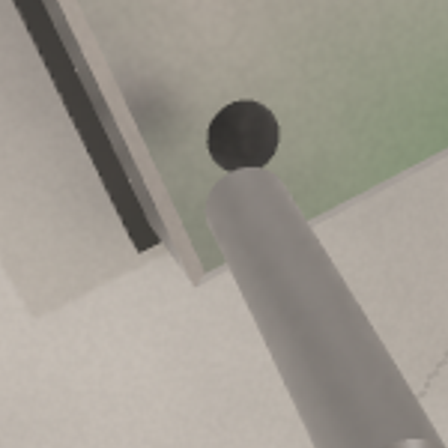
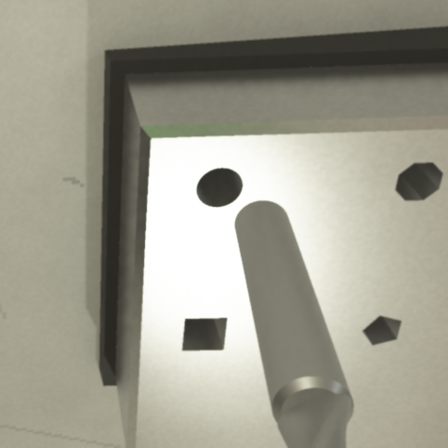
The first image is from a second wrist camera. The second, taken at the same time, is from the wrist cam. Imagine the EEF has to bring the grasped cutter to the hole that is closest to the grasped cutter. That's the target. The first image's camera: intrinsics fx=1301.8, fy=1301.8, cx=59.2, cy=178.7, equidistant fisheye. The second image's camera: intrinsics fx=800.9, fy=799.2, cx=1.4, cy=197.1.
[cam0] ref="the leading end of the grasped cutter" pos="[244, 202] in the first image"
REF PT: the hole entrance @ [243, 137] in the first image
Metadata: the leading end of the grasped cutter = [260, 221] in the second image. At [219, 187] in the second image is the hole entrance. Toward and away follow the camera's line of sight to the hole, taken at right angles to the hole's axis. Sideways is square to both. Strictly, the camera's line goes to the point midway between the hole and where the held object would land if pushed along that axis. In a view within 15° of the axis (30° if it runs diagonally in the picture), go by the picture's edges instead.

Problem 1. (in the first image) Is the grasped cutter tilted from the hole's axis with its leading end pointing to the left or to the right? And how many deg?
Right, 1°

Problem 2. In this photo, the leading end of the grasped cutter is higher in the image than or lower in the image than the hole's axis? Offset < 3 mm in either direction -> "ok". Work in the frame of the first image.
ok

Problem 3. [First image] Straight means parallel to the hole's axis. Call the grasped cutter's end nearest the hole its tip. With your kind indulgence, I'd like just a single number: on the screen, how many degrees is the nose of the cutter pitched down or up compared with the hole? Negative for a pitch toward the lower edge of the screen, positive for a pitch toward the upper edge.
+10°

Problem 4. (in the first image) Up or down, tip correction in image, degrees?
Down 10°

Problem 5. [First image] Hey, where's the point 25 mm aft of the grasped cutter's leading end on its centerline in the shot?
[355, 404]

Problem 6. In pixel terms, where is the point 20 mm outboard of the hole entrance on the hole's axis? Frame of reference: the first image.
[324, 206]

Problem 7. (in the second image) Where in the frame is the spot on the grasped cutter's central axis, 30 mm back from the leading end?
[307, 388]

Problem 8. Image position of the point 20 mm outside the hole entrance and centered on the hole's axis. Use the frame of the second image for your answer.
[257, 276]

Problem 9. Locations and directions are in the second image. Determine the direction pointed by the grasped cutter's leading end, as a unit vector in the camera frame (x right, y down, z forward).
[0.17, -0.42, 0.89]

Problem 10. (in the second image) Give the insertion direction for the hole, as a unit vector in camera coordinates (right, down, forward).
[0.02, -0.50, 0.86]

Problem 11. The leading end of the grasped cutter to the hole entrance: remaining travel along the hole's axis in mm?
15 mm

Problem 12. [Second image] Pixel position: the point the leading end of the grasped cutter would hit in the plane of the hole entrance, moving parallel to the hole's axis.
[230, 159]

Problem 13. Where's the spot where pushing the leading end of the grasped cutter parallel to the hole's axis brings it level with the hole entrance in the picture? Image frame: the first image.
[192, 149]

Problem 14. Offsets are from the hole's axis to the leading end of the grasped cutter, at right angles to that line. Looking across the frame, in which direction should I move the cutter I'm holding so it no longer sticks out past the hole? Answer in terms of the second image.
To the left.

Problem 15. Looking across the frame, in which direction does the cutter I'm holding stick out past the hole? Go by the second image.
To the right.
